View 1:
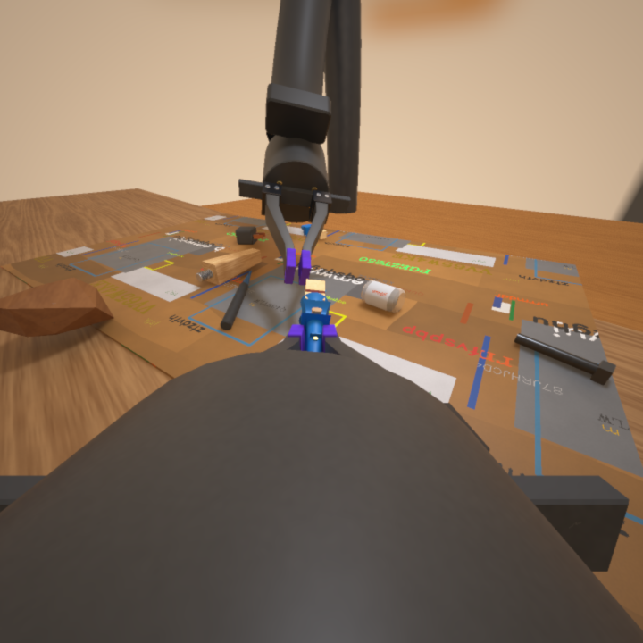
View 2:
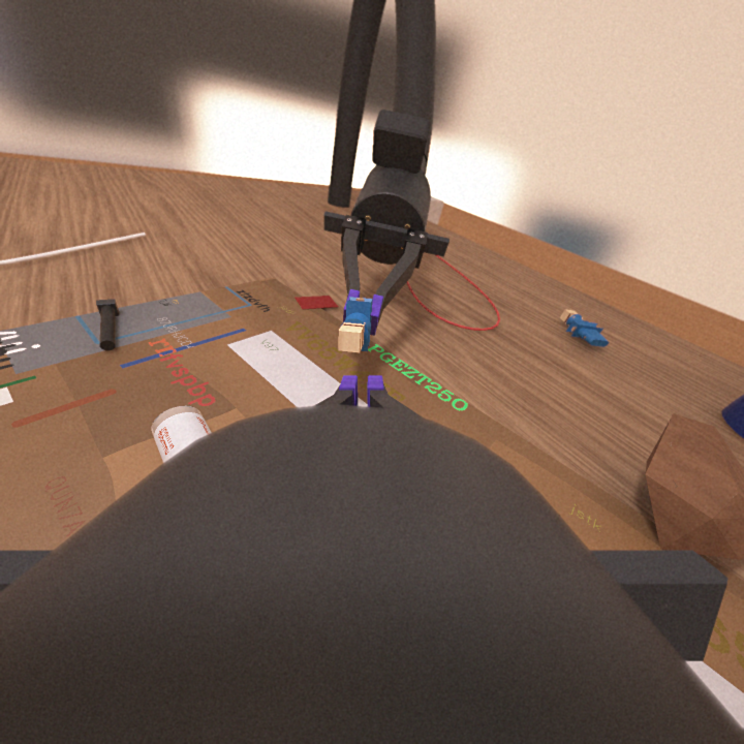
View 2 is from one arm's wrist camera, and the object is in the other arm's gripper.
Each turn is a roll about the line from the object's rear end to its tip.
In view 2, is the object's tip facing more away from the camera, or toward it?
Toward
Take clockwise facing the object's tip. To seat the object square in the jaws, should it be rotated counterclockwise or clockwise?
Clockwise
